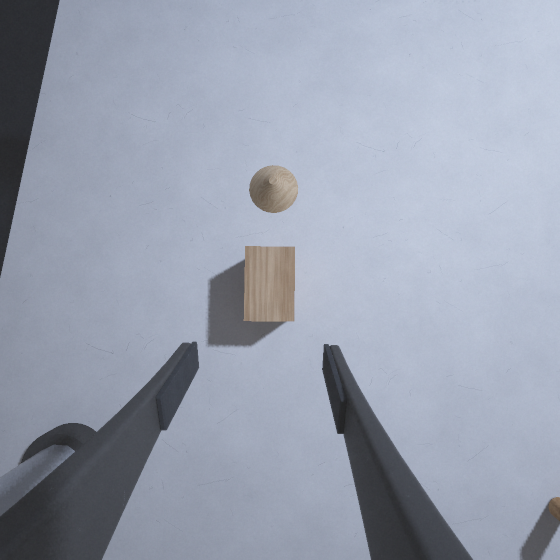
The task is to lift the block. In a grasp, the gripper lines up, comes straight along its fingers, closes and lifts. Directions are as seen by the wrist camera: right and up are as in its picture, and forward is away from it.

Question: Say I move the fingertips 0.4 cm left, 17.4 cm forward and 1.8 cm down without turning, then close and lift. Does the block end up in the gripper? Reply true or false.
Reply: false
